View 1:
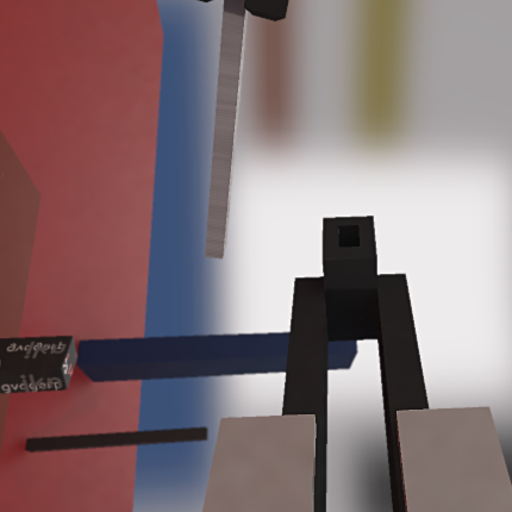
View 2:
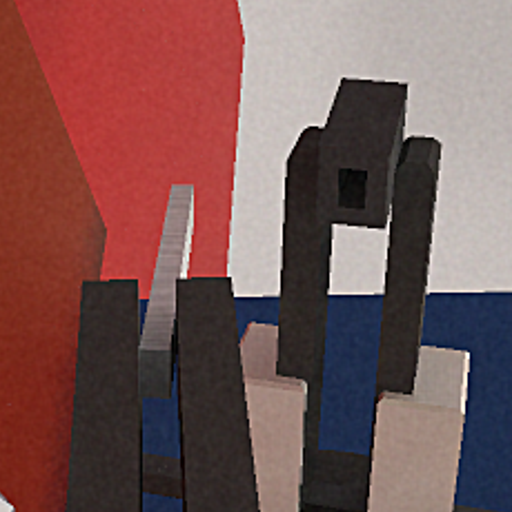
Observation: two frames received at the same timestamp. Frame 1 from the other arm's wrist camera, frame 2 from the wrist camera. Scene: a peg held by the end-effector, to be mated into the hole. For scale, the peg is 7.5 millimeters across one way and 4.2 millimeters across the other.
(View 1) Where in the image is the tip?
(215, 250)
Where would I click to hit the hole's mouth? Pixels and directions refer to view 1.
(348, 235)
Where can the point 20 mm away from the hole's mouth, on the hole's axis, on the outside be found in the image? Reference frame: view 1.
(346, 170)
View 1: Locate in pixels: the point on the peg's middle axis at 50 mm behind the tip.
(233, 40)
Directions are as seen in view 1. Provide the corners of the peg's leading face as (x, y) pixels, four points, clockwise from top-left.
(209, 241), (226, 243), (222, 259), (204, 256)
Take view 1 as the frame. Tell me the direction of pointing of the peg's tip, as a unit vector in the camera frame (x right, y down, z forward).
[-0.18, 0.86, 0.47]
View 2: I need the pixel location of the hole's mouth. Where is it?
(352, 189)
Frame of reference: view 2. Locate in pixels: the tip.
(182, 203)
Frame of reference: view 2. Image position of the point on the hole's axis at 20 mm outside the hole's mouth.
(336, 245)
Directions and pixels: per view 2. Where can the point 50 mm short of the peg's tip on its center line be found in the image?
(165, 309)
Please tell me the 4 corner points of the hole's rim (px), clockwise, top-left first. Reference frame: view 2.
(339, 167), (367, 170), (364, 209), (337, 206)
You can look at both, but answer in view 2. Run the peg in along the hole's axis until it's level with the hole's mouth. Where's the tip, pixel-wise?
(185, 198)
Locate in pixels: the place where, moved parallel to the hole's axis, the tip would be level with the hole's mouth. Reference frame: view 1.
(217, 256)
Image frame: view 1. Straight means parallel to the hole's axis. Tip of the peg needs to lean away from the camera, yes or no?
Yes
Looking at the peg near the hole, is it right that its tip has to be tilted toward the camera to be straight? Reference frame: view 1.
No
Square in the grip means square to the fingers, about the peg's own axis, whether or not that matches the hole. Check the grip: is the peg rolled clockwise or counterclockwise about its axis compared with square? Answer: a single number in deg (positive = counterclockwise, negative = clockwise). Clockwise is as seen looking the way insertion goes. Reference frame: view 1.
0
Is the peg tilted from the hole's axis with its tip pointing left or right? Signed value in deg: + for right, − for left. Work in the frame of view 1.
-14
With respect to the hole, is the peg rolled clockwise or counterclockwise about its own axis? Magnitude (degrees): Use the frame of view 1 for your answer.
Counterclockwise, 1°
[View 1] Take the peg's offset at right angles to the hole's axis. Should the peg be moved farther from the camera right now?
Yes
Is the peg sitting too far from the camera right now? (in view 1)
No
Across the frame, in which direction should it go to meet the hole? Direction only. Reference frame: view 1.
right
